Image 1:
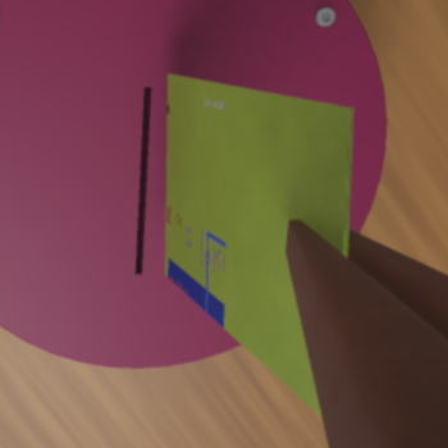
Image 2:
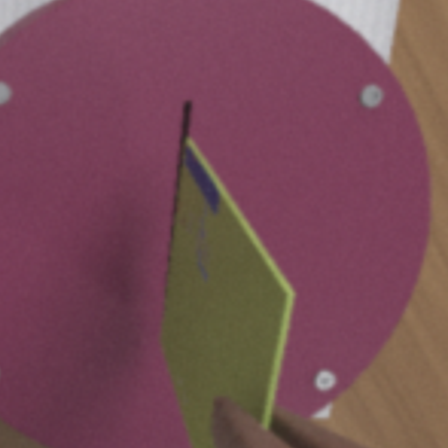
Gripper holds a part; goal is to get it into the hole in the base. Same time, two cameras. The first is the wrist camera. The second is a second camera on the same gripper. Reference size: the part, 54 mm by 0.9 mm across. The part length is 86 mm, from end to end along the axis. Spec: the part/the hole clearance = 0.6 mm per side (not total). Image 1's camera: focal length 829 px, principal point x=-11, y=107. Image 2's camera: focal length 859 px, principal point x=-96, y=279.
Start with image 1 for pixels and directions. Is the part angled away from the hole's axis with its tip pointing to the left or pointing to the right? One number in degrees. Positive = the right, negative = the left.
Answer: -5

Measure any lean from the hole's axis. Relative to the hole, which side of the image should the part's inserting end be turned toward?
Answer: Right

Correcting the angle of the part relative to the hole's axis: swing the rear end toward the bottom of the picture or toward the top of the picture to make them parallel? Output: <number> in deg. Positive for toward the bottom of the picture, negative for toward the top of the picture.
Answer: 7

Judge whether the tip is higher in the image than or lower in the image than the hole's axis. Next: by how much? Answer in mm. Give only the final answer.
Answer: Higher, 6.3 mm

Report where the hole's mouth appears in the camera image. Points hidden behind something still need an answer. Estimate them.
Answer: x=143, y=183

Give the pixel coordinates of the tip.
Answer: x=167, y=175

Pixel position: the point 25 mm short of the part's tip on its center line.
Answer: x=203, y=195

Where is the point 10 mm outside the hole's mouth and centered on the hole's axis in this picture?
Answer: x=150, y=194

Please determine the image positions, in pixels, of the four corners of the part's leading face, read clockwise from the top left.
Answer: x=167, y=78, x=170, y=78, x=168, y=269, x=164, y=269

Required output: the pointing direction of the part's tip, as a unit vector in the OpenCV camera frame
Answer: [-0.12, -0.10, 0.99]

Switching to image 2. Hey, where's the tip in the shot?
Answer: x=173, y=244

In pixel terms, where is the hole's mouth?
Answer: x=177, y=208

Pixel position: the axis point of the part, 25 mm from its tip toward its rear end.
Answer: x=191, y=287

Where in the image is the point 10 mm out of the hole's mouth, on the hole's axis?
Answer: x=188, y=217

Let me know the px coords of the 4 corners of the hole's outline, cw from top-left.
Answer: x=183, y=101, x=192, y=101, x=170, y=308, x=163, y=308

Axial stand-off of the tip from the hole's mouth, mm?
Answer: 12.6 mm

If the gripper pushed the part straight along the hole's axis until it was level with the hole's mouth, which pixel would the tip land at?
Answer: x=160, y=232

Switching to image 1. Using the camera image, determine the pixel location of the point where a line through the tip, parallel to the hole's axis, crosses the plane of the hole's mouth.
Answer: x=156, y=161

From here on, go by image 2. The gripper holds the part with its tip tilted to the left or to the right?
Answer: The tip is tilted to the right.
